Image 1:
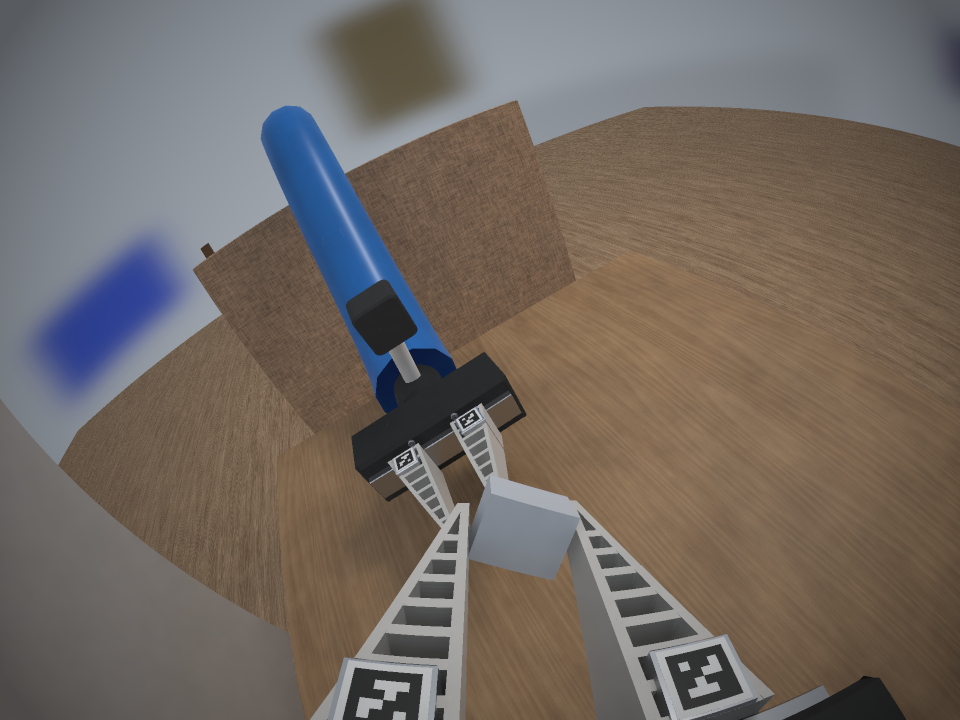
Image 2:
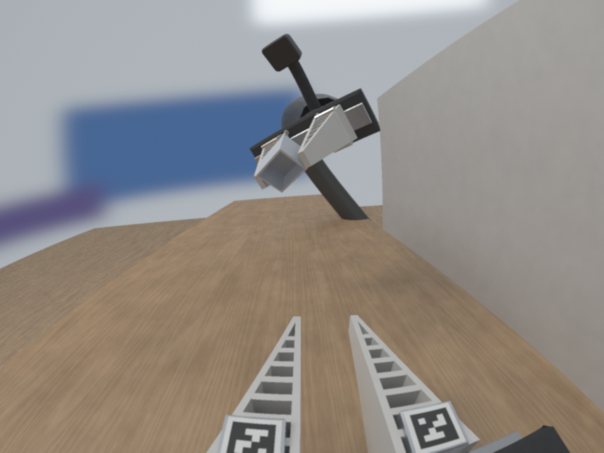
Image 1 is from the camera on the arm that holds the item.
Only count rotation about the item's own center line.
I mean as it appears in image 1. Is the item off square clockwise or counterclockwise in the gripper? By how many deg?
18 degrees clockwise
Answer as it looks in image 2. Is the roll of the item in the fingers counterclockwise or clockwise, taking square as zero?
counterclockwise
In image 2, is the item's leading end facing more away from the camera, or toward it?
toward
